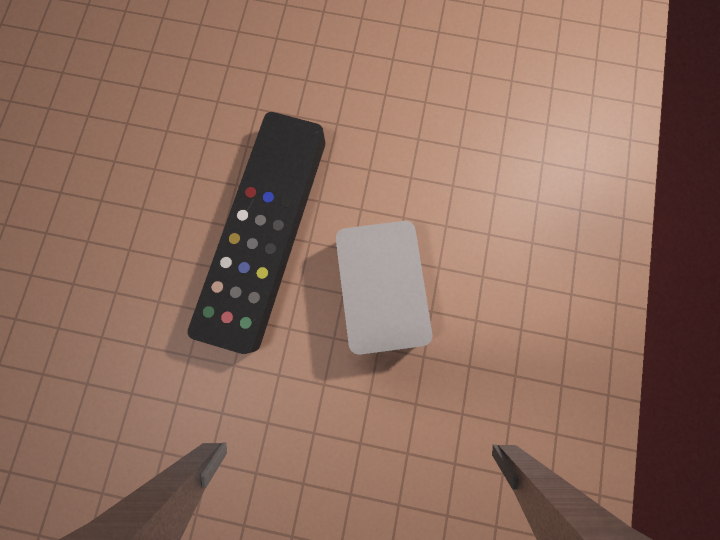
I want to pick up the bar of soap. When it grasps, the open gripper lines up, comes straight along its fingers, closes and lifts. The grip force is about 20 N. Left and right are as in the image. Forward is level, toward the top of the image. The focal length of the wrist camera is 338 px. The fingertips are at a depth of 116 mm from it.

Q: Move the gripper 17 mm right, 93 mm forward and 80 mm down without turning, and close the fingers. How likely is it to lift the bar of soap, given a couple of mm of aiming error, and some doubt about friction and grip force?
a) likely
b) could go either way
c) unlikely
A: b

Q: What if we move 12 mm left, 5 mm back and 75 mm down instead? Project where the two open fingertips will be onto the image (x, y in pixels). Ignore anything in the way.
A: (256, 408) and (418, 409)

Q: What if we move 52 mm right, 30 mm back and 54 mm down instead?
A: (372, 473) and (558, 474)
